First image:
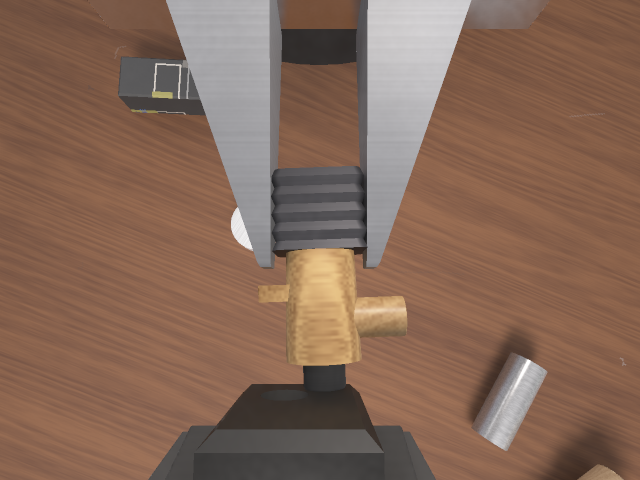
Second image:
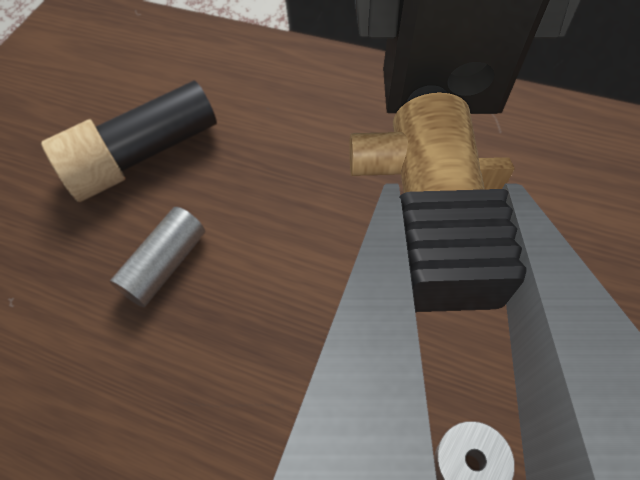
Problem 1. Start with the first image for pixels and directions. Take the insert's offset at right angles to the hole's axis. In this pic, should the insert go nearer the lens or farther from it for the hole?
Nearer
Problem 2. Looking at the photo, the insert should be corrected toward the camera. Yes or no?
Yes
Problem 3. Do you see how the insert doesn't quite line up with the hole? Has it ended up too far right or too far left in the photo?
It's ended up too far right.
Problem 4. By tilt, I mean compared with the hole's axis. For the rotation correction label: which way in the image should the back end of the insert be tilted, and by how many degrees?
Right, 2.1°
